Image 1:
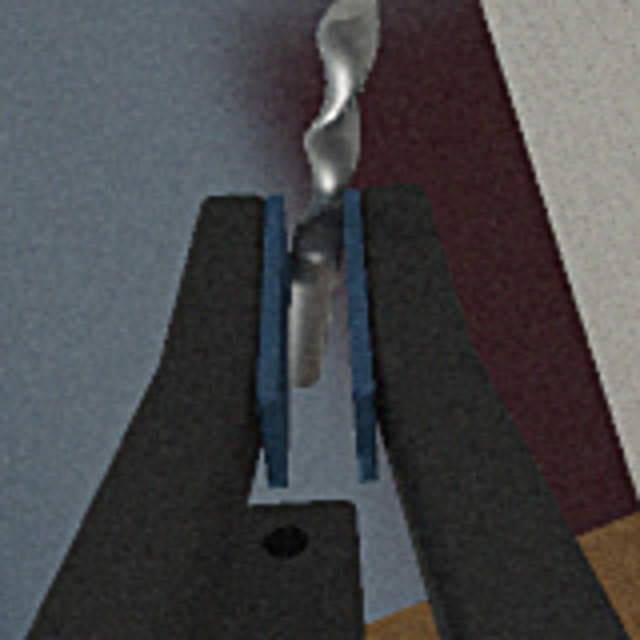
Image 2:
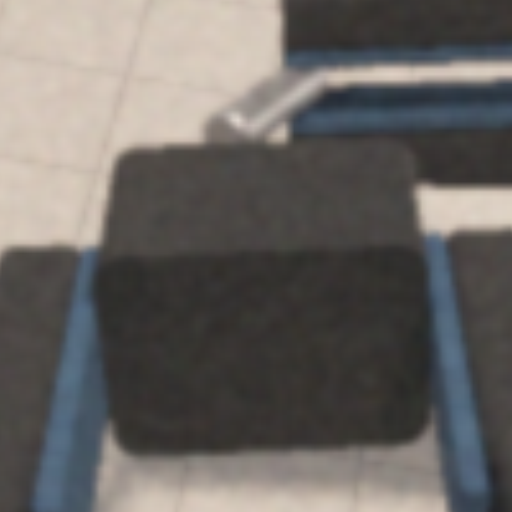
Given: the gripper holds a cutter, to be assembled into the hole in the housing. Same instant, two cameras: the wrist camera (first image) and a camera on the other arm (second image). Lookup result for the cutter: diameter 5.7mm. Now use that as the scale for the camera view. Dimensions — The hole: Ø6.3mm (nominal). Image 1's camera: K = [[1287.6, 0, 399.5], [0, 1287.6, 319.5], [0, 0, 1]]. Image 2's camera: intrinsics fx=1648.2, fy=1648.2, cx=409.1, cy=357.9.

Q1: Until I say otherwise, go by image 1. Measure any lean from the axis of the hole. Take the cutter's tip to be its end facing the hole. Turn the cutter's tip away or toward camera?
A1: toward
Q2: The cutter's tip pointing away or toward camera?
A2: away
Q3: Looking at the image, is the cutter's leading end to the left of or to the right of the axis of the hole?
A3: right
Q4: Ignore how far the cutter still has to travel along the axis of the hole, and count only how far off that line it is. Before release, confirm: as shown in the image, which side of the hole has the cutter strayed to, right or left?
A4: Right
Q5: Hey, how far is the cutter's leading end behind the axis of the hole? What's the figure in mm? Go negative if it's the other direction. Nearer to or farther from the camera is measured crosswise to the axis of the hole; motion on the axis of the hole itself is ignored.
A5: -1.2
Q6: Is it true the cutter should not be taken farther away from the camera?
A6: No
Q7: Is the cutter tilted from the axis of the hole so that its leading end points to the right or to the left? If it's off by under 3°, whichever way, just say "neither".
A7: left
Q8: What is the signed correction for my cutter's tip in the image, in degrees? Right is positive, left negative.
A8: 7°
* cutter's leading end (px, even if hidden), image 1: [299, 372]
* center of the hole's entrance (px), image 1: [285, 539]
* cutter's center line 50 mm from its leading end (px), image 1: [339, 90]
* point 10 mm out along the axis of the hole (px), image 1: [279, 486]
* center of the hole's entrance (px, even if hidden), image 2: [203, 236]
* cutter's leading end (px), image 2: [223, 138]
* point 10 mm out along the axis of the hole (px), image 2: [206, 187]
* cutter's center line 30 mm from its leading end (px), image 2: [314, 71]
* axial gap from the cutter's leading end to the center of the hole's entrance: 29.9 mm
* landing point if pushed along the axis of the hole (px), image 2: [216, 276]
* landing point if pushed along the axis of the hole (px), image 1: [316, 541]
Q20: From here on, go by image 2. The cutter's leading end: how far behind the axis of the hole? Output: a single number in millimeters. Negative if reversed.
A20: 4.2
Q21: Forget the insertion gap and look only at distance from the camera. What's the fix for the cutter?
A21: Move it toward the camera.
